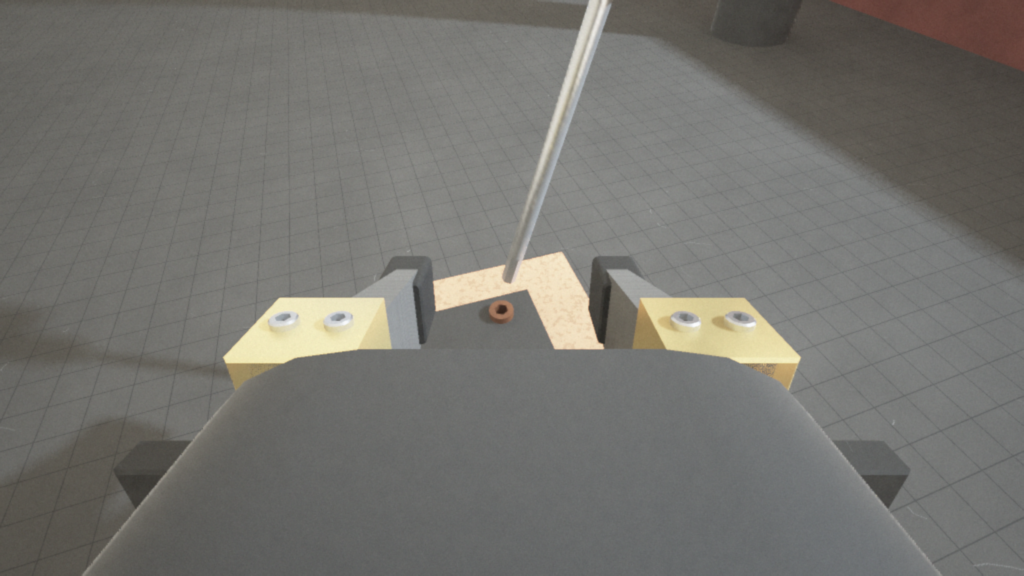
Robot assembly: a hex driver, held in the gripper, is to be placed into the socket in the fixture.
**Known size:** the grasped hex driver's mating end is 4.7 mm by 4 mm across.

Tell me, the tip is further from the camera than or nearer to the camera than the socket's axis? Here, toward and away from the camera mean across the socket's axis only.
nearer

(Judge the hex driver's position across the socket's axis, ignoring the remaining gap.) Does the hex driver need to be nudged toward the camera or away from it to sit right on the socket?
Away from it

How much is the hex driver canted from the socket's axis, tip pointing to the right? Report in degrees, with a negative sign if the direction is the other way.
-16

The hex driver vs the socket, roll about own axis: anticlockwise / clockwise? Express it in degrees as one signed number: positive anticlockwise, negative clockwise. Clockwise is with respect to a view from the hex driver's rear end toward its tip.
3

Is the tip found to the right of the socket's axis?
yes

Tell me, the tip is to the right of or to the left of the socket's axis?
right

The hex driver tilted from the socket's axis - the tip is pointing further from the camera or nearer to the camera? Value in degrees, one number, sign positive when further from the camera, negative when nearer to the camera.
-6

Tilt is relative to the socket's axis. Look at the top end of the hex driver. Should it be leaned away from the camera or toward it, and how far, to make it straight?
Toward the camera, 6 degrees
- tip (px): (508, 279)
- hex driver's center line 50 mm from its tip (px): (557, 132)
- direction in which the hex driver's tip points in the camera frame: [-0.25, 0.73, 0.63]
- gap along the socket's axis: 23.9 mm
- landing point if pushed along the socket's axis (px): (509, 325)
